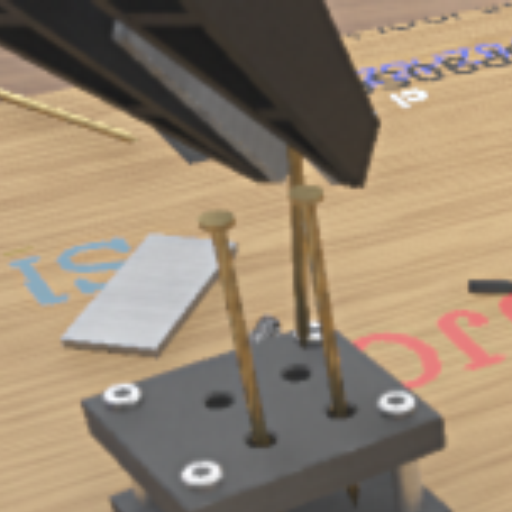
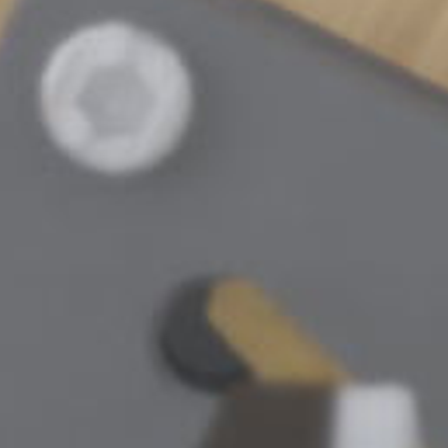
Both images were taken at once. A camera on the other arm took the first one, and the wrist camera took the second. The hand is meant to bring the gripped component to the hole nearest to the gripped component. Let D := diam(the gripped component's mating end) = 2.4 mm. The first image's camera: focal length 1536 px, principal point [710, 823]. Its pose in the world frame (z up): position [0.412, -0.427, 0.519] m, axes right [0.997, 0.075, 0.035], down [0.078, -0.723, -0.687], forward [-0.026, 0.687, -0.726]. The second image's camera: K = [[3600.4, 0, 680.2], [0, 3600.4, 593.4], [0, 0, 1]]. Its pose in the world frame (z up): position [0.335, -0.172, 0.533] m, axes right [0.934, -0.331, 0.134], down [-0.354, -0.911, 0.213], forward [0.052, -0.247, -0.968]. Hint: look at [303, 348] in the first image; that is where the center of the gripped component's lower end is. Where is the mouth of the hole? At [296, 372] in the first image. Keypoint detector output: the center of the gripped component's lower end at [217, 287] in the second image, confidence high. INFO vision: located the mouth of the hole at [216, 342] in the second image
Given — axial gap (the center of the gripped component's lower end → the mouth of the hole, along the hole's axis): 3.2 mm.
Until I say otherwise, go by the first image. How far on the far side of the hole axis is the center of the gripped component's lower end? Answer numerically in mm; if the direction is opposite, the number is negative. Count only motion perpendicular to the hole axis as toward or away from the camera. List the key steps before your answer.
Tip at [303, 348], hole at [296, 372]
Gap along the axis ≈ 3.2 mm
Pushed straight in, it lands at [306, 365]
Its miss has a component of 6.4 px further from the camera
Scale that way ≈ 3.0 px/mm
Offset = 6.4 / 3.0 = 2.1 mm
=> 2.1
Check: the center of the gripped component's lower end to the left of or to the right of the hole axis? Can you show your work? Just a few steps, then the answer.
Tip at [303, 348], hole at [296, 372]
Gap along the axis ≈ 3.2 mm
Pushed straight in, it lands at [306, 365]
Its miss has a component of 10.6 px to the right
Scale that way ≈ 5.89 px/mm
Offset = 10.6 / 5.89 = 1.8 mm
=> right
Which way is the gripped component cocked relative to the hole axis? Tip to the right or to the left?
left
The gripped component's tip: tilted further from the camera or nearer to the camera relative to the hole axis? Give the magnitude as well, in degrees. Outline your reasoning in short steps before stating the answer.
If it were straight, the gripped component would be seen about 61° from end-on
It's seen about 48° from end-on
Its back end leans 61 - 48 = 13° nearer to the camera, so its tip points further from the camera
=> further, 13°
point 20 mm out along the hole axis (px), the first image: [277, 262]
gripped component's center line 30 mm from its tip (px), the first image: [297, 200]
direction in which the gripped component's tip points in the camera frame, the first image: [-0.19, 0.52, 0.83]
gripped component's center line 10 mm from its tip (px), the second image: [276, 348]
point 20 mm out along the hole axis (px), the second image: [222, 419]
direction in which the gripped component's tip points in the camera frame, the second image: [-0.35, -0.32, 0.88]
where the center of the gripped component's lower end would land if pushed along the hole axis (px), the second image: [216, 277]
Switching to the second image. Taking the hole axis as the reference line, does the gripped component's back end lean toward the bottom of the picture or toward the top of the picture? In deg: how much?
down, 7°
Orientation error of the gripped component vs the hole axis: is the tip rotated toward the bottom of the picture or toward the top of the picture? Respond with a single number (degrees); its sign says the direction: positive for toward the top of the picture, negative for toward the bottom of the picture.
7
